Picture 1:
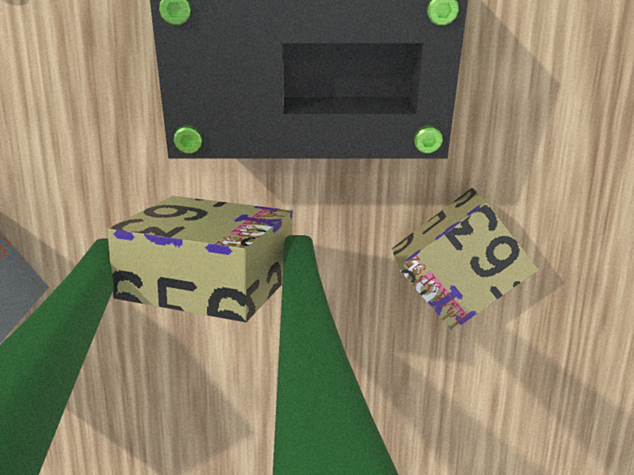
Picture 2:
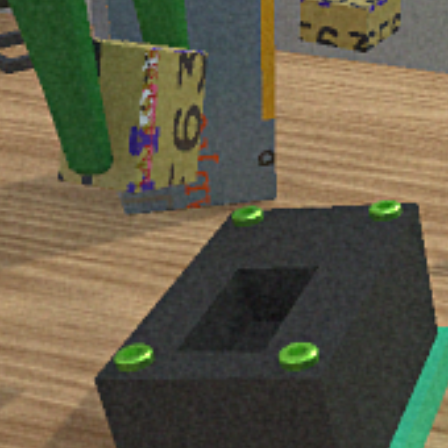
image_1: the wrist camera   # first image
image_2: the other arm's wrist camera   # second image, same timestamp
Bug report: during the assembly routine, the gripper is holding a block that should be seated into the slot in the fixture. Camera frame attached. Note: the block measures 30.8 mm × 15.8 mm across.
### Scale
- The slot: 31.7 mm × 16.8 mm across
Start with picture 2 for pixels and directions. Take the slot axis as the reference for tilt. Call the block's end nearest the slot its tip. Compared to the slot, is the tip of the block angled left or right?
Left.

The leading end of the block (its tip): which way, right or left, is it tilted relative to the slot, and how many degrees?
Left, 20°

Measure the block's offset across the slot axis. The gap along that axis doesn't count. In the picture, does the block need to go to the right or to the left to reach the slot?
It needs to go to the right.

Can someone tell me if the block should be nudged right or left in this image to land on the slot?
It should be nudged right.

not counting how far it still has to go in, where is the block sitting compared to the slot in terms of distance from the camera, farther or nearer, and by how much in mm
farther, 40.5 mm

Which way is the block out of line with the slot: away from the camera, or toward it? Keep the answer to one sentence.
It is out of line away from the camera.

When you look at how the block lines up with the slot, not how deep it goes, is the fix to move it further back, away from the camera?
No

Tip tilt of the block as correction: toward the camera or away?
As correction, the tip should be tilted 12° away from the camera.

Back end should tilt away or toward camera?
toward

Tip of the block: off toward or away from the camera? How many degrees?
Toward, 12°
